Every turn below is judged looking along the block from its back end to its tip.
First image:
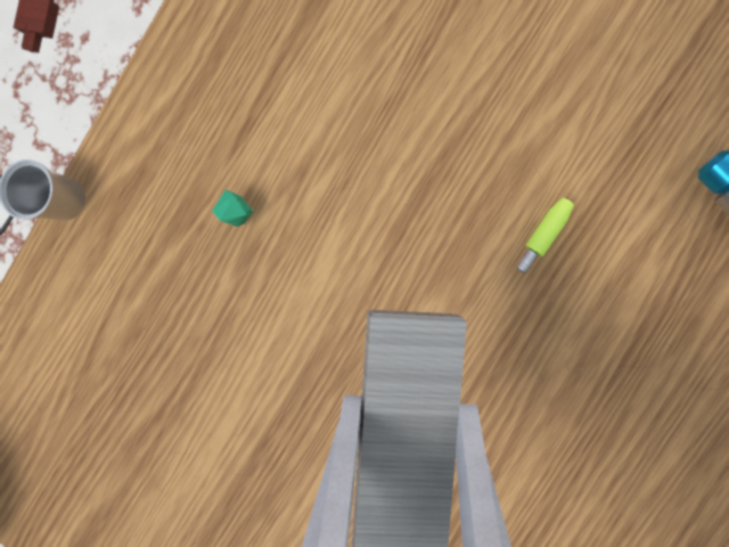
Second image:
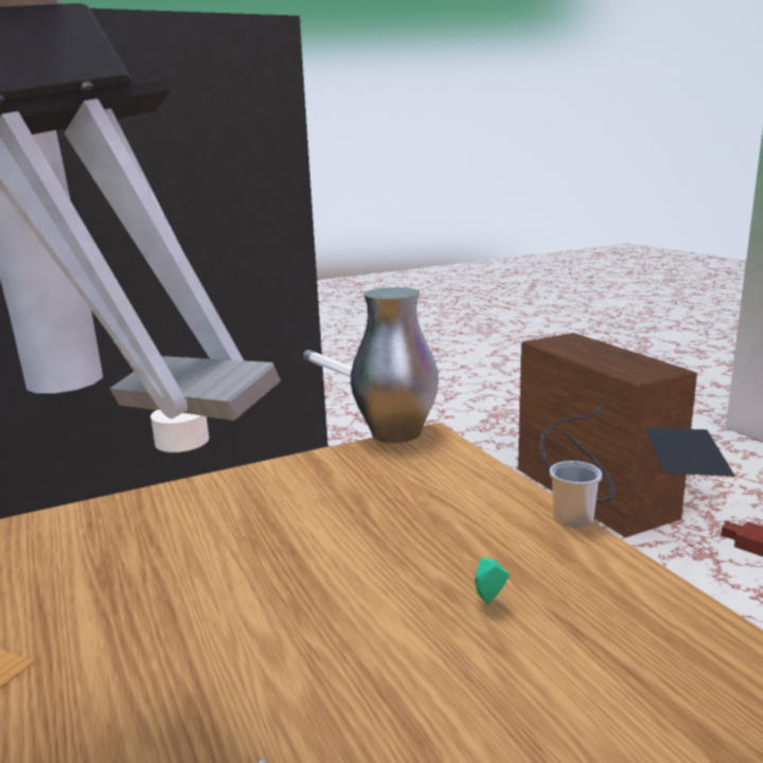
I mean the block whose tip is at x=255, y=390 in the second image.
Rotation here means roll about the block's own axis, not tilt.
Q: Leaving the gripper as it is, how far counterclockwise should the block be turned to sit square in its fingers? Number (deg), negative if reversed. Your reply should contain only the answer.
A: 8
